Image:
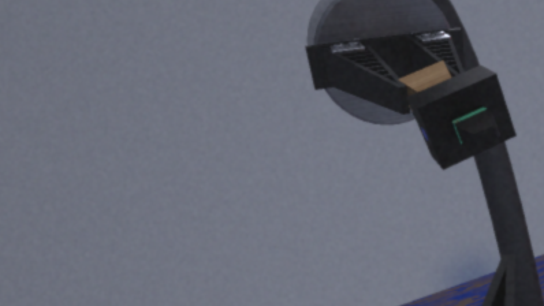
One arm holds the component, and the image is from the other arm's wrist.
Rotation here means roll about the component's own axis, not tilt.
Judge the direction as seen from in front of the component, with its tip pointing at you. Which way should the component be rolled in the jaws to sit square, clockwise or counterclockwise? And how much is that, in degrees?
15° clockwise
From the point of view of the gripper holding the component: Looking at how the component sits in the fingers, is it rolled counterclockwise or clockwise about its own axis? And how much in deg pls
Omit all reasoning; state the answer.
15° clockwise
